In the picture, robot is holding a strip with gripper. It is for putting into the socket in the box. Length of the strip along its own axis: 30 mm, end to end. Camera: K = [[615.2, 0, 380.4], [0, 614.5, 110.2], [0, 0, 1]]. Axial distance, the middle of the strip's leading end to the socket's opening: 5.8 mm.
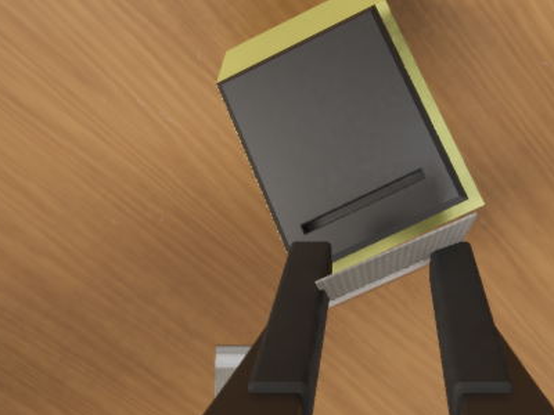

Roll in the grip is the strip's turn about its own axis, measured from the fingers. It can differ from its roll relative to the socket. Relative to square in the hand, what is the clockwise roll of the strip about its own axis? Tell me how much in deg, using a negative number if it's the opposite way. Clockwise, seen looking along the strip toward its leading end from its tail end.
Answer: -23.2
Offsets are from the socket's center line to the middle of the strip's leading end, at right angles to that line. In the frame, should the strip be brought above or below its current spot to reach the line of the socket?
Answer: Above
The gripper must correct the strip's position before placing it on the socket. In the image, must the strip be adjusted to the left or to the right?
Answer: To the left
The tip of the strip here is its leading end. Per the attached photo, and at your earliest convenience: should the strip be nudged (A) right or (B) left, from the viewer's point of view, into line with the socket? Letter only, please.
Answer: B
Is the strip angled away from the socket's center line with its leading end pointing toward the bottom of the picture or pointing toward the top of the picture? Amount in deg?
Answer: 17.4° down
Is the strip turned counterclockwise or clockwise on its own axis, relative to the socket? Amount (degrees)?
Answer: 0.5° clockwise
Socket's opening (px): (362, 201)
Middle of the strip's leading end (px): (394, 280)
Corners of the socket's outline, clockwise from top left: (301, 225), (420, 169), (424, 177), (305, 233)
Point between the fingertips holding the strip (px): (380, 262)
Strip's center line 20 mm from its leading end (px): (396, 260)
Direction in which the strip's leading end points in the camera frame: [0.00, 0.42, 0.91]
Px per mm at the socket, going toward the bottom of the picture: 4.7
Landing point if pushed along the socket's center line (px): (397, 276)
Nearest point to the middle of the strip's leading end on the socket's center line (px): (357, 202)
